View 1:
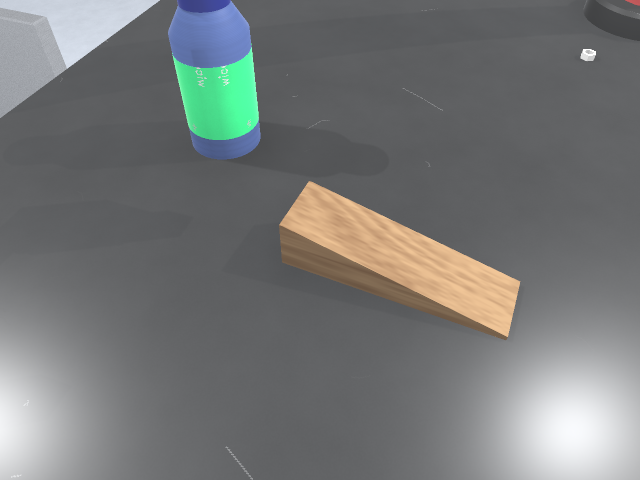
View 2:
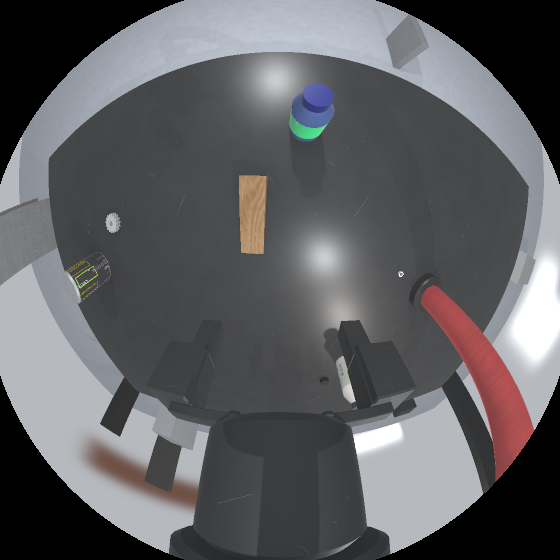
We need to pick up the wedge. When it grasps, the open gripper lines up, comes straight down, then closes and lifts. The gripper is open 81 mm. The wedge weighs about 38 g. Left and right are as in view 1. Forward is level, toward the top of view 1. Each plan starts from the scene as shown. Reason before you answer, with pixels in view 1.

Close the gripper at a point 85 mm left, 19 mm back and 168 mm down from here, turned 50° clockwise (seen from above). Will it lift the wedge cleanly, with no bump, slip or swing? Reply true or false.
Open fingertips: (275, 283) and (424, 239)
Their height above the table: 8 mm
Way in: a finger hits the wedge at (432, 240).
Answer: false

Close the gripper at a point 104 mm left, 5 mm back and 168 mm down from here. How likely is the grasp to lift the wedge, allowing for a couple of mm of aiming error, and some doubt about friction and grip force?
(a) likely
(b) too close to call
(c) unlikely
Open fingertips: (286, 299) and (339, 189)
Their height above the table: 8 mm
Way in: clear.
The fingers overlap it by 20 mm from their tips.
Width at the pads: 34 mm
Once gripped, the pads press on it head-on.
Weight: about 38 g
Center of mass: (370, 252), 30 mm horizontally from the middle of where it's gripped
The pads can hold that.
Answer: a

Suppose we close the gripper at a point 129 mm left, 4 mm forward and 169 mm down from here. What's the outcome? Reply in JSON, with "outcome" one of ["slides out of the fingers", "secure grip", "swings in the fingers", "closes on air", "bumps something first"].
Open fingertips: (234, 286) and (295, 181)
Their height above the table: 7 mm
Way in: clear.
Between the pads: nothing. They close 6 mm to the side of it.
Answer: {"outcome": "closes on air"}

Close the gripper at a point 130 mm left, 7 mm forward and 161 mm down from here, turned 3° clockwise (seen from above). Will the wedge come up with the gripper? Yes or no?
Open fingertips: (227, 269) and (297, 167)
Their height above the table: 14 mm
Way in: clear.
Between the pads: nothing. They close 9 mm to the side of it.
Answer: No
